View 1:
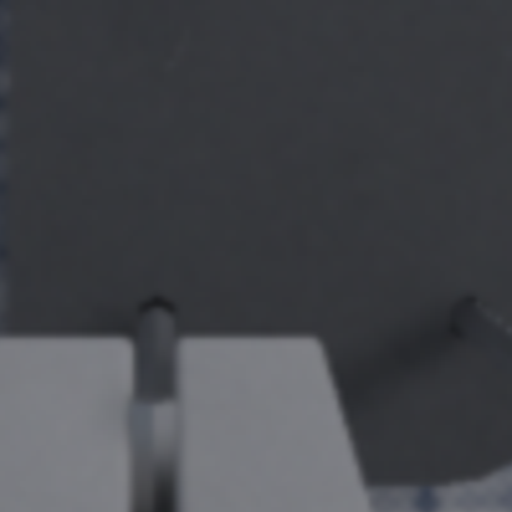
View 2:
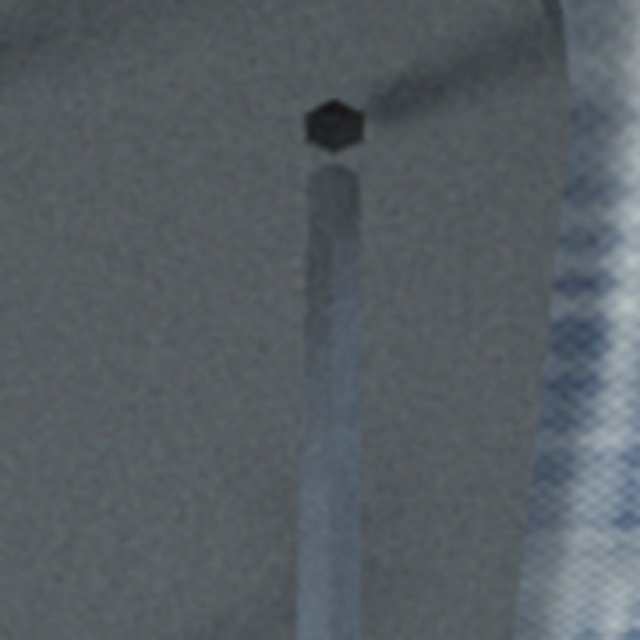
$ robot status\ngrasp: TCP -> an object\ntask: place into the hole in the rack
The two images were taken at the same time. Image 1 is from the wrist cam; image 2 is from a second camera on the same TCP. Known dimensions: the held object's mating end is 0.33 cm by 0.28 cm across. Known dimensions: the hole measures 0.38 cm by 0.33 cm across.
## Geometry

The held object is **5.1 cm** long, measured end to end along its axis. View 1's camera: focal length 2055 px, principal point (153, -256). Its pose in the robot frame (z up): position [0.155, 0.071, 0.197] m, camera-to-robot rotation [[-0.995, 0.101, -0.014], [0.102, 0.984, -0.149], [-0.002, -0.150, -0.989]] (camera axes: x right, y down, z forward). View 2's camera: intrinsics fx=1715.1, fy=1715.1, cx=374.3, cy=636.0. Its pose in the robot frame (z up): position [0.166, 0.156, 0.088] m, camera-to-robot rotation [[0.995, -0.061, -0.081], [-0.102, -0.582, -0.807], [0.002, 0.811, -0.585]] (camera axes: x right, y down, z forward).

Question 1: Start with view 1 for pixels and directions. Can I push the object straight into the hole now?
Yes. It's lined up and straight, so guide it straight in.
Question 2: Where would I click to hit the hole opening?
(156, 318)
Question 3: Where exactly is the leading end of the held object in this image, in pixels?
(156, 324)
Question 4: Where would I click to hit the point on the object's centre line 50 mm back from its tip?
(153, 427)
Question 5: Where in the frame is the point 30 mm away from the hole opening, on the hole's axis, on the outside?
(156, 369)
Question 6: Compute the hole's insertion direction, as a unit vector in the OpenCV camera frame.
[0.00, 0.15, 0.99]
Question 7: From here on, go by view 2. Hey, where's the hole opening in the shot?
(335, 128)
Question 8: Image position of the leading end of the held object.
(334, 182)
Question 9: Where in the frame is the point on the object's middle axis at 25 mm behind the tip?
(330, 533)
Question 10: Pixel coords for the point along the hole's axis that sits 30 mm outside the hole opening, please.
(327, 538)
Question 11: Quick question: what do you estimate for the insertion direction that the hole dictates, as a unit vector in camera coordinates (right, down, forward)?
[0.00, -0.81, 0.58]
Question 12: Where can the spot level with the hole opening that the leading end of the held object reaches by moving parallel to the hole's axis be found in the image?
(335, 129)
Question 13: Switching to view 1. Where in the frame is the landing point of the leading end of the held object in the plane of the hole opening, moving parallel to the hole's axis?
(156, 317)
